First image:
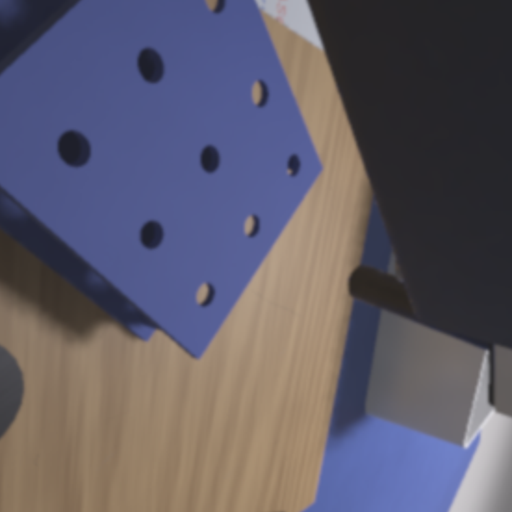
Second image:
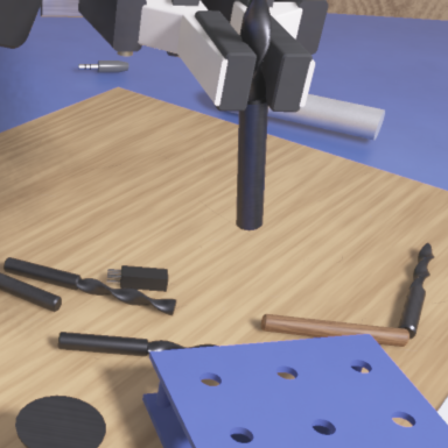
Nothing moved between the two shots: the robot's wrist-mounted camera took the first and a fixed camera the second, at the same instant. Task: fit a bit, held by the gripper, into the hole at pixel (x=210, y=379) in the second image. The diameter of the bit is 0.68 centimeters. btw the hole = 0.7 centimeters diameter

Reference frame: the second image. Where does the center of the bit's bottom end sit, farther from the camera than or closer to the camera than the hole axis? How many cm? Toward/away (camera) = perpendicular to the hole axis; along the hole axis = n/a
1.17 cm closer
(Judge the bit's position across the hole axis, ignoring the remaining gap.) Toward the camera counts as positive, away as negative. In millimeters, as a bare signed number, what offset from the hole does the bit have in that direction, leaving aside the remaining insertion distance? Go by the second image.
11.7
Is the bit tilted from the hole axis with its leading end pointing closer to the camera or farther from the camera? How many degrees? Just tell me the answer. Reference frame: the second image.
1° closer
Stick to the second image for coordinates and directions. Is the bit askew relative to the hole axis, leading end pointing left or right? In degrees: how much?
10° right
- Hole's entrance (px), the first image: [74, 149]
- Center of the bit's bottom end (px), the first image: [356, 280]
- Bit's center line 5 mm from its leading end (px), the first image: [378, 288]
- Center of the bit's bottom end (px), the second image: [249, 226]
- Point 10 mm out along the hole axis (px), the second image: [216, 354]
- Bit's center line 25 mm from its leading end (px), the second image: [252, 131]
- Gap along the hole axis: 6.12 cm
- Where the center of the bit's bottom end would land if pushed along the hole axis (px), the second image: [209, 403]
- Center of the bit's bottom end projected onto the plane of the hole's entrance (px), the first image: [97, 204]
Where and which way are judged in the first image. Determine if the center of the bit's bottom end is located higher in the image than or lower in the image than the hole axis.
Lower
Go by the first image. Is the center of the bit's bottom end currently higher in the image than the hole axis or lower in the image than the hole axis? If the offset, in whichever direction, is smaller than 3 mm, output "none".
Lower
